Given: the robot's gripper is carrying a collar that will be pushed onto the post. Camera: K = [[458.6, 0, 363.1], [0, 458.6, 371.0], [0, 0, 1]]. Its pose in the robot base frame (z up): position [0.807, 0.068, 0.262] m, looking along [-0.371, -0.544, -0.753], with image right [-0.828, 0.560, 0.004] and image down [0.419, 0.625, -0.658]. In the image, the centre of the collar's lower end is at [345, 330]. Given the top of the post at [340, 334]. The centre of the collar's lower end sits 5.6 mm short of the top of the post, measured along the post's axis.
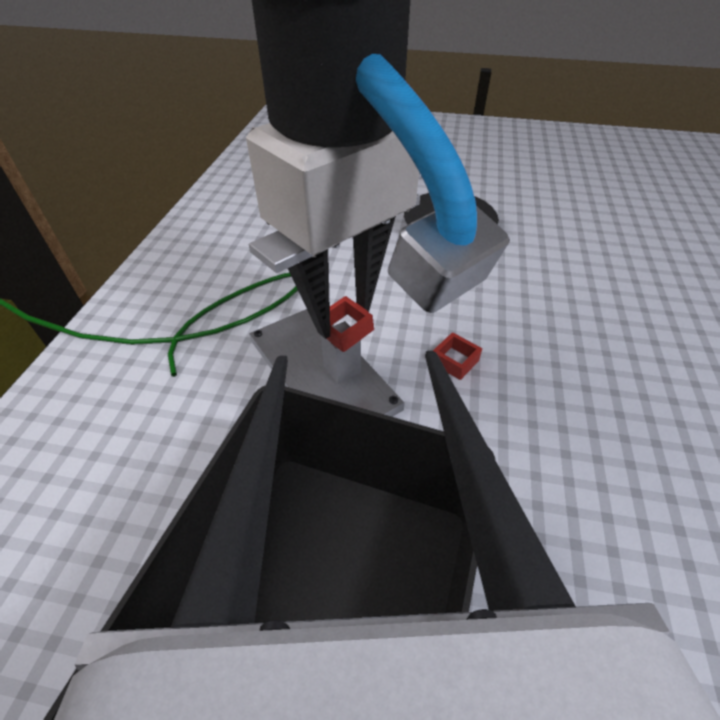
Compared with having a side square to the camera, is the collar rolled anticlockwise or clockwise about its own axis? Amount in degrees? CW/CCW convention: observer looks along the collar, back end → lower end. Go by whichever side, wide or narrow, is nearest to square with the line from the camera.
anticlockwise, 32°

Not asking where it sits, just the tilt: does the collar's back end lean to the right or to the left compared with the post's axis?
left

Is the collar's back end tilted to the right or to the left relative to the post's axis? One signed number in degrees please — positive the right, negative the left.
-6

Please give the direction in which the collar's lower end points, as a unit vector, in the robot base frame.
[-0.12, 0.01, -0.99]

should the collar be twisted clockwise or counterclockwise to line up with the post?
clockwise

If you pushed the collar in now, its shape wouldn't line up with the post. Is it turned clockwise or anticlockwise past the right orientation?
It's turned anticlockwise past it.

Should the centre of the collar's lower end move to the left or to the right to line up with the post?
left

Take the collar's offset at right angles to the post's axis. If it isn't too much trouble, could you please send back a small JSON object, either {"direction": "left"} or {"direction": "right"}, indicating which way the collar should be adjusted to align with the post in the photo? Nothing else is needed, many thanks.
{"direction": "left"}

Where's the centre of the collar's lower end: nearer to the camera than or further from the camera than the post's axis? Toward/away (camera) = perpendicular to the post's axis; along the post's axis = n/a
nearer

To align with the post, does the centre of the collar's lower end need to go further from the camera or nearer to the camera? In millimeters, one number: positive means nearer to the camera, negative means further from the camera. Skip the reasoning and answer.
-2.1

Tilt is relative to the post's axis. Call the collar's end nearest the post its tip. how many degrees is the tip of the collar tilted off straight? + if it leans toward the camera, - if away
-3°

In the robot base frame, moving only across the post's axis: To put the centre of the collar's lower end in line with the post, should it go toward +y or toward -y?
-y

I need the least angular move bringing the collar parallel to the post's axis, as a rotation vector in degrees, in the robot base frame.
[-1, -7, 0]
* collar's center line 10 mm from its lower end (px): [343, 319]
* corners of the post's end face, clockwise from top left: [320, 331], [345, 320], [360, 337], [335, 349]
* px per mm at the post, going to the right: 1.5
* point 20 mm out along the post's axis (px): [339, 312]
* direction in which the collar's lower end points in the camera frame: [0.10, 0.61, 0.79]
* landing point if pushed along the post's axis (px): [346, 336]
